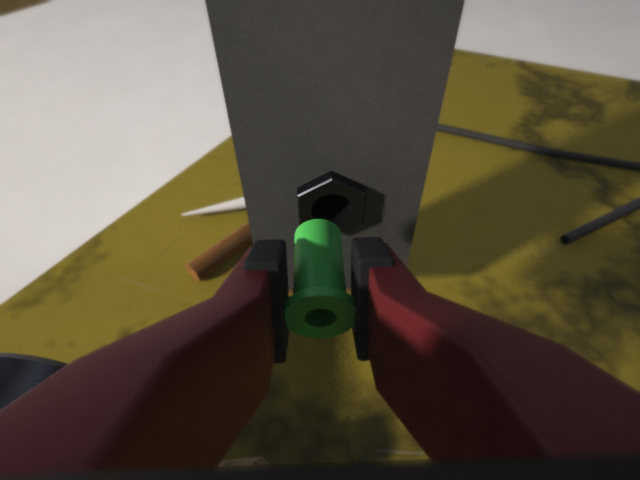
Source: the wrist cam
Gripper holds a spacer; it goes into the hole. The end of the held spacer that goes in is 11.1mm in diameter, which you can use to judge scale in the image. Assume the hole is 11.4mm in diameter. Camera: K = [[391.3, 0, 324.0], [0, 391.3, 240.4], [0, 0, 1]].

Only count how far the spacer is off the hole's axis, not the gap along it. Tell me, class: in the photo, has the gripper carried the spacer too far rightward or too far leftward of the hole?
It has carried it too far leftward.

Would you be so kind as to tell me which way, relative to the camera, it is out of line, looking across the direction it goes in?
Toward the camera
